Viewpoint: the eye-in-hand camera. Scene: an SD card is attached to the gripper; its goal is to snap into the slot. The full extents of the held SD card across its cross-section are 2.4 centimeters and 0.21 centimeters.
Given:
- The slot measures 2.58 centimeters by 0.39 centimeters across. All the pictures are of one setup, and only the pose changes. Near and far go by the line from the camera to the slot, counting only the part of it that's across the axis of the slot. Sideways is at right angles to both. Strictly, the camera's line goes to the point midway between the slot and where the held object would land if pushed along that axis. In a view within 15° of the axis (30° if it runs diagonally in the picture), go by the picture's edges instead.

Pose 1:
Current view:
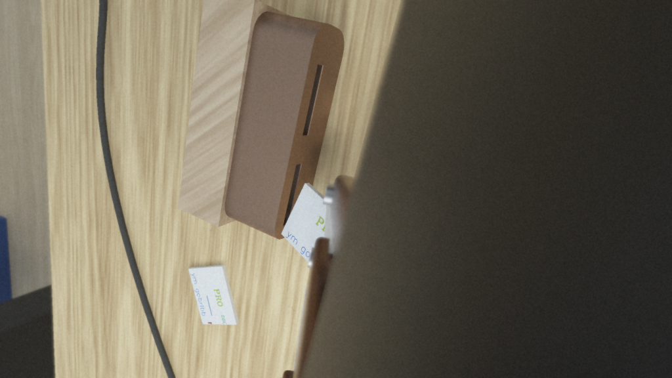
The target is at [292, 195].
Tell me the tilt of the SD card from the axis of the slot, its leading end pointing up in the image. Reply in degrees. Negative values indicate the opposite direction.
18.5

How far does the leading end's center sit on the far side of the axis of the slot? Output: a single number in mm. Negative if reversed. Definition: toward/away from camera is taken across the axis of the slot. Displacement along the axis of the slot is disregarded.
-3

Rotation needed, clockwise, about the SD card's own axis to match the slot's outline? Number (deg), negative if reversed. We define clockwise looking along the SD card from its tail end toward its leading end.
0.2

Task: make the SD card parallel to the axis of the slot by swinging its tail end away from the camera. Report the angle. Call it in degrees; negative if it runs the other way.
9.2

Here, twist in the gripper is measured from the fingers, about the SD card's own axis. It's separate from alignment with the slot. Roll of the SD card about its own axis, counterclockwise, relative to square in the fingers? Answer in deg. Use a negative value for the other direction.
-1.9

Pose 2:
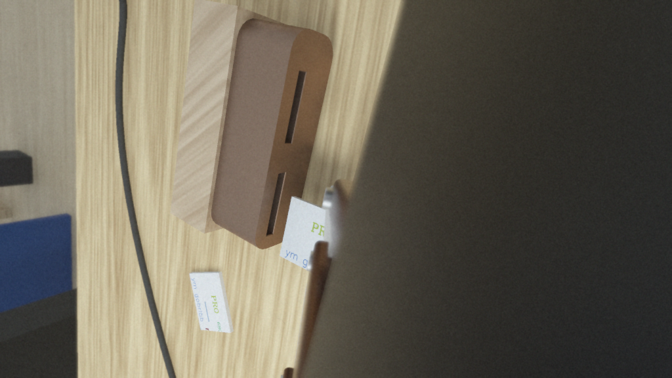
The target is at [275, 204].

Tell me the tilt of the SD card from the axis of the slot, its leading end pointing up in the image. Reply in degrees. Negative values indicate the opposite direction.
-2.2

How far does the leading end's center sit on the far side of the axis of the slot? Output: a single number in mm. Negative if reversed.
4

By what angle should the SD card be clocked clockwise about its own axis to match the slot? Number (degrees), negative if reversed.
-4.7

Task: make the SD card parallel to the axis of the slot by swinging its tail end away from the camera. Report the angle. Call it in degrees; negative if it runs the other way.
5.3

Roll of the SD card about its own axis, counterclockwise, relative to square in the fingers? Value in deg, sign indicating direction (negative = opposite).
-4.6

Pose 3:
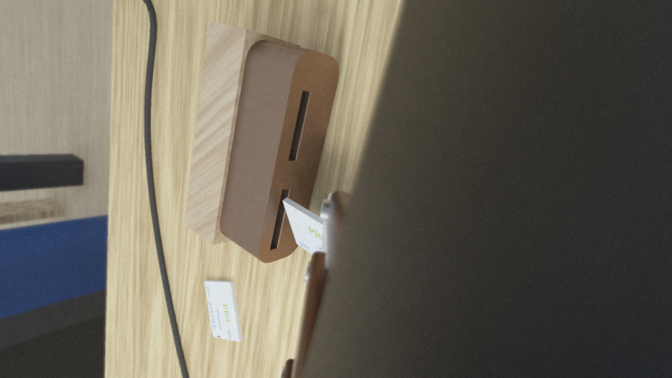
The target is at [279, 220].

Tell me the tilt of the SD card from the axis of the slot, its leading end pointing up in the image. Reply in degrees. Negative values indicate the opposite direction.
2.4

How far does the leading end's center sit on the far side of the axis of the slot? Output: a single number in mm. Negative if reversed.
1

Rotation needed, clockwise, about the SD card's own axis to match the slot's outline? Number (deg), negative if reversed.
31.6

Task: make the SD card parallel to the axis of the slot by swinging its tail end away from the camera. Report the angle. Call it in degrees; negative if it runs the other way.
4.4

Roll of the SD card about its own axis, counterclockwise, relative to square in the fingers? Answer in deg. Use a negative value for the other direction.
31.6

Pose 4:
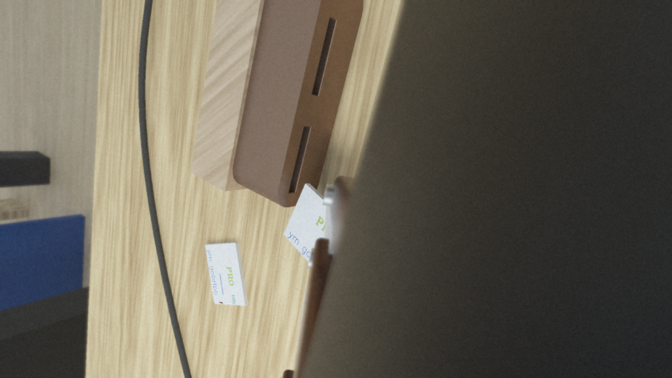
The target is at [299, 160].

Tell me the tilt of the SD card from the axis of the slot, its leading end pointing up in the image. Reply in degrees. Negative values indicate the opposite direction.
14.9

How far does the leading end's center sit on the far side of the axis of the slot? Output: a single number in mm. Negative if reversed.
7

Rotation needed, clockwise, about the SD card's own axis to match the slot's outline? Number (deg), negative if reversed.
1.8

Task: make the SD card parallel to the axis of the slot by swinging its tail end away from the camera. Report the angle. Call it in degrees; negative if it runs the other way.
3.7

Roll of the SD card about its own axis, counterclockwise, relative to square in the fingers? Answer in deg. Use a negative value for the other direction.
-1.0

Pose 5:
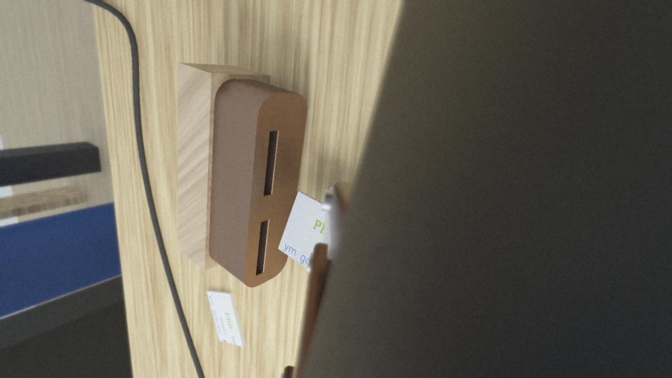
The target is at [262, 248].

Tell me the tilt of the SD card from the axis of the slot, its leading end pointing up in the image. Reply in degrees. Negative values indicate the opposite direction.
1.4

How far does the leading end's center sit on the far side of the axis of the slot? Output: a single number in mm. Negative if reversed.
-10

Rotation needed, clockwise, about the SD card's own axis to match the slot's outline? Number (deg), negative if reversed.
-15.9

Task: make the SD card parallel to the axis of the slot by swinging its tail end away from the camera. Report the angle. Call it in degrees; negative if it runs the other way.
-0.1

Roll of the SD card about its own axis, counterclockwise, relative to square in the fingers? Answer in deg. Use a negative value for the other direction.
-9.2
